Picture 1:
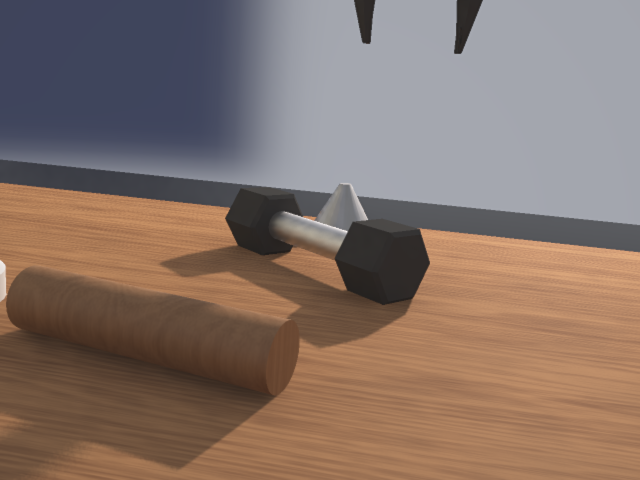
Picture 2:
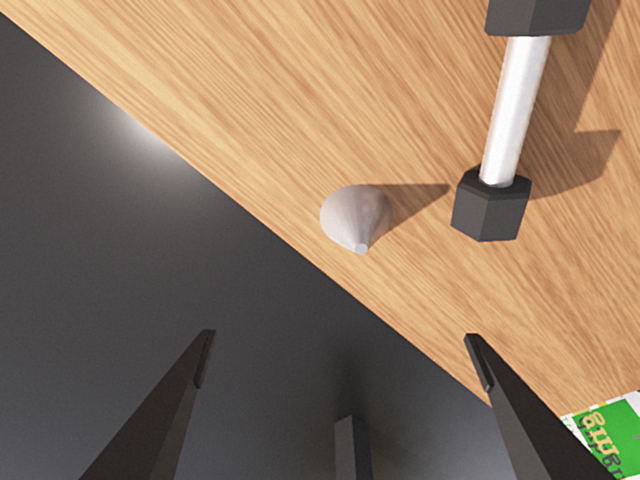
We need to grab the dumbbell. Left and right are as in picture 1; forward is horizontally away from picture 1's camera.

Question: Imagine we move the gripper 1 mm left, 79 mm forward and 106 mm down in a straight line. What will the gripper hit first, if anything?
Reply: Nothing
